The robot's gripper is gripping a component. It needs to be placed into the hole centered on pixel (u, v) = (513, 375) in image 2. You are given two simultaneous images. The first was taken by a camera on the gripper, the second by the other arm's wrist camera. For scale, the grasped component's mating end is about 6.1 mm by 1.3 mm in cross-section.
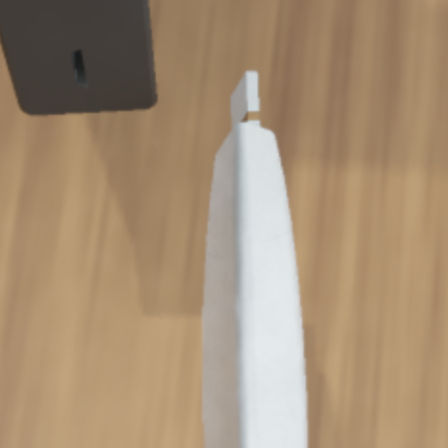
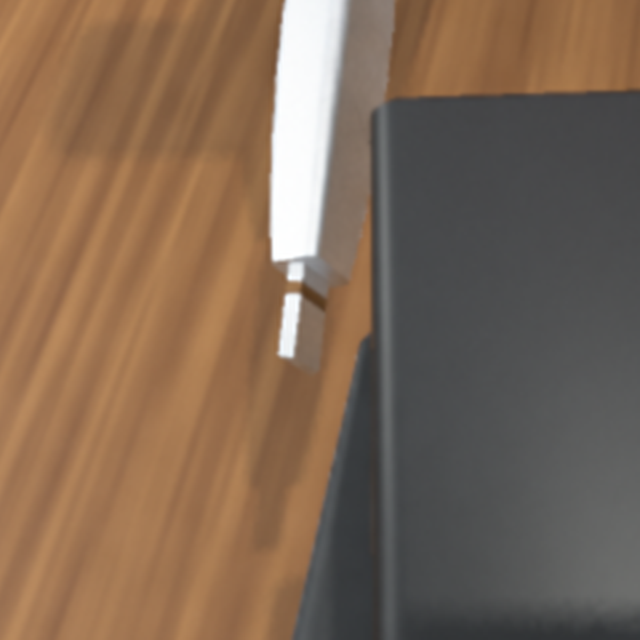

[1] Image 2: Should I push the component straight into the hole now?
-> Not yet. Tilt the component's rear end 5° left, pivoting on its tip. Twist it 25° counterclockwise, as seen from its rear end. Shift the component 22 mm right and 3 mm towards the camera. Then push it straight in.
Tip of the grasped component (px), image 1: [242, 85]
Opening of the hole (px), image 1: [79, 68]
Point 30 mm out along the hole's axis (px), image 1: [90, 254]
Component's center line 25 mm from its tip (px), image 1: [247, 237]
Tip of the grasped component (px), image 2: [300, 365]
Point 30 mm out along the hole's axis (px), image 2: [499, 124]
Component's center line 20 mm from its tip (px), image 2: [319, 196]
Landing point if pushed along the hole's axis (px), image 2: [300, 389]
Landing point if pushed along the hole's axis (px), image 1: [240, 70]
